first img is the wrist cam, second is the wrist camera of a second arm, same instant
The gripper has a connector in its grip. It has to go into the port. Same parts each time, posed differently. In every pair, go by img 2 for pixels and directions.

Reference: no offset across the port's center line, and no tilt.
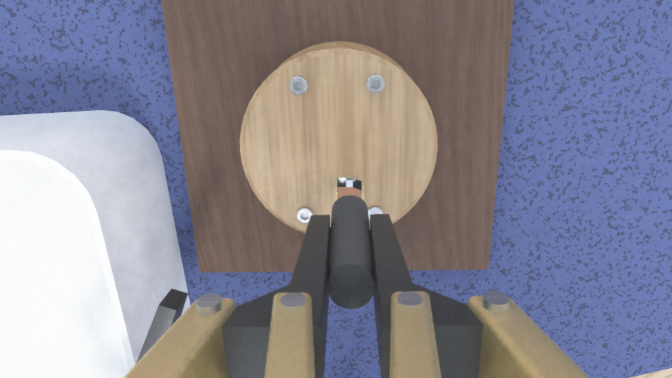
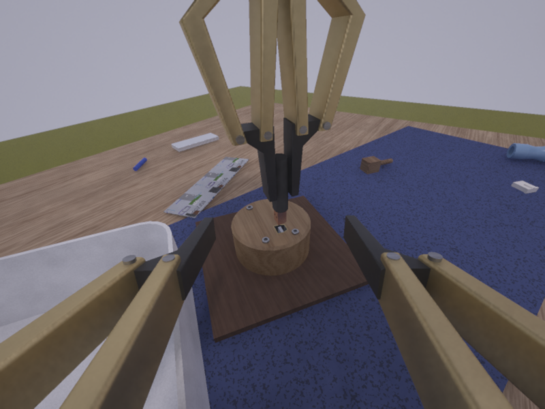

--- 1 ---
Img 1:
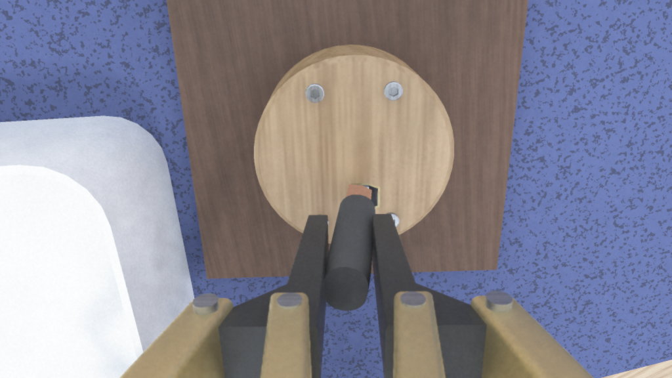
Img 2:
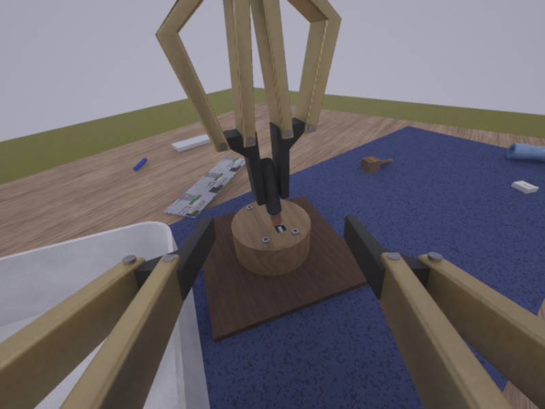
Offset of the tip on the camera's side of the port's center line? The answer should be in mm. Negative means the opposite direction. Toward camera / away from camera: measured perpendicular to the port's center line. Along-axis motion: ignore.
-2

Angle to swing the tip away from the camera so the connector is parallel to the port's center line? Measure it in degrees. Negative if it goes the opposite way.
-2

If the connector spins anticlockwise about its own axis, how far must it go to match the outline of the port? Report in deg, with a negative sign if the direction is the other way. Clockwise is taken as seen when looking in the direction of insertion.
6

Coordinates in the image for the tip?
(276, 222)

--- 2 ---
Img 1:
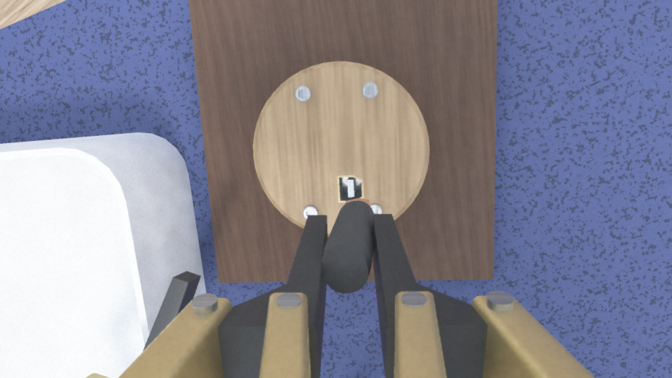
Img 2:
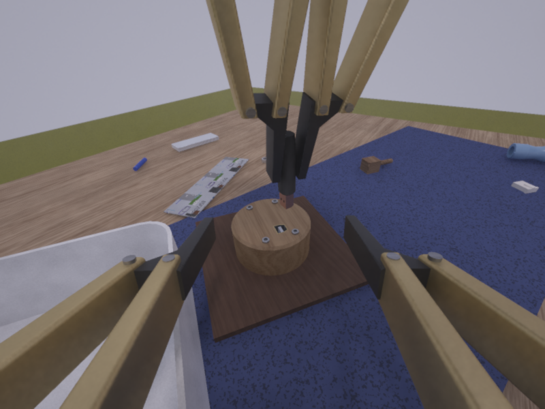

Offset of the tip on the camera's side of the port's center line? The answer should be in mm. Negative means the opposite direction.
1

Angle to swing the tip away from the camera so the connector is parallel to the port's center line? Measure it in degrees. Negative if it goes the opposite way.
0

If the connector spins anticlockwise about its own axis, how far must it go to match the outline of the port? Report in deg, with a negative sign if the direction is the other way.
-11

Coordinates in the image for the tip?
(287, 205)

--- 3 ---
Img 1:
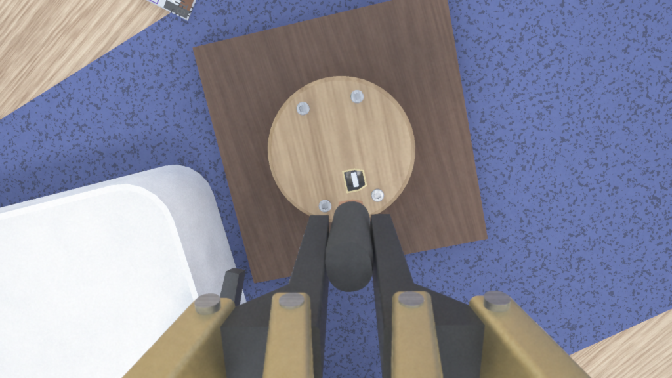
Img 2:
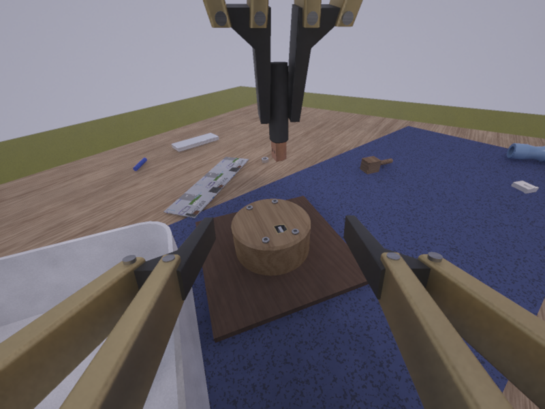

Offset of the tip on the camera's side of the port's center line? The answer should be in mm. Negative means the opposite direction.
0

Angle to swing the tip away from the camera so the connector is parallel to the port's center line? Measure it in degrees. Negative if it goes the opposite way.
0

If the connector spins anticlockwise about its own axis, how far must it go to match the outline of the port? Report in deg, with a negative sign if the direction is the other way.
0

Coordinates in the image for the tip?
(279, 158)
